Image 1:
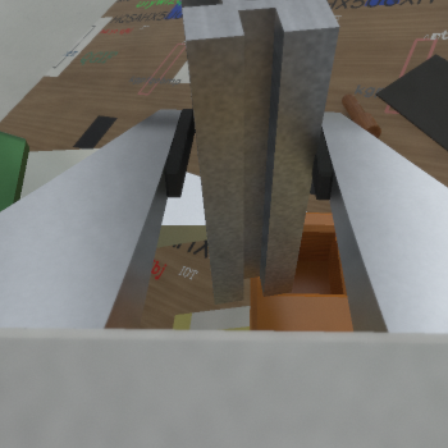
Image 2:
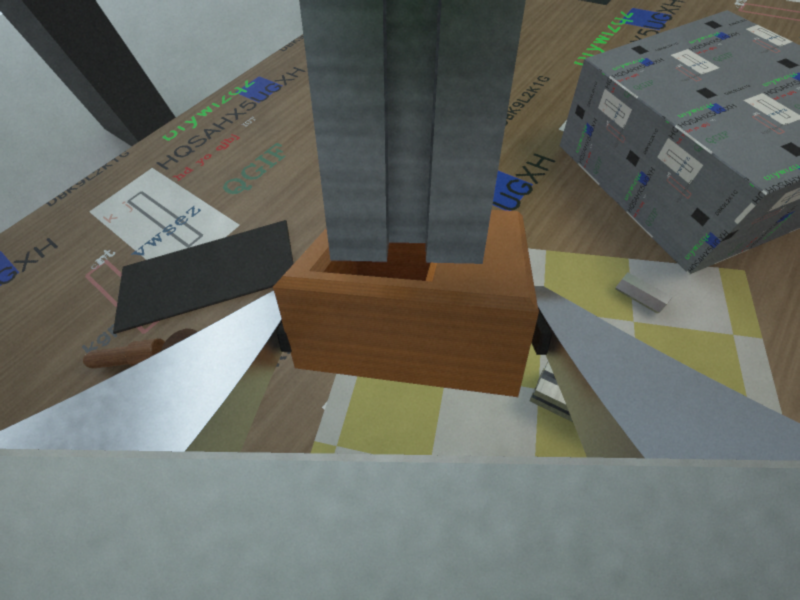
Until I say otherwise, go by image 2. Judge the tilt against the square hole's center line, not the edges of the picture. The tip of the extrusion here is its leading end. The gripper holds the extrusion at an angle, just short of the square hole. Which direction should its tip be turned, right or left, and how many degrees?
Right, 2 degrees
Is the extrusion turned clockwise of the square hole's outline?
No.
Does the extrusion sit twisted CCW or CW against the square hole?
It sits twisted 10° CCW.
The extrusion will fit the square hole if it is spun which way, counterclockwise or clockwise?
clockwise
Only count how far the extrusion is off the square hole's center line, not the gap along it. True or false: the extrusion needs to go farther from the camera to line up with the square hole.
True
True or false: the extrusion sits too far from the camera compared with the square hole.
False
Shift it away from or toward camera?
Away
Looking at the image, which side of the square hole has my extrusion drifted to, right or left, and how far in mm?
Right, 4.3 mm
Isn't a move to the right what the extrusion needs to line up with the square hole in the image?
No
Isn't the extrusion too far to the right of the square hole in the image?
Yes
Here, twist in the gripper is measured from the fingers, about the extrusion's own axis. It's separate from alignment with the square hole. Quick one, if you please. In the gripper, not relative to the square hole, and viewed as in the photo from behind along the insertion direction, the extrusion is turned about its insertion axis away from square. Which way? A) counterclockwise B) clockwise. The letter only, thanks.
A
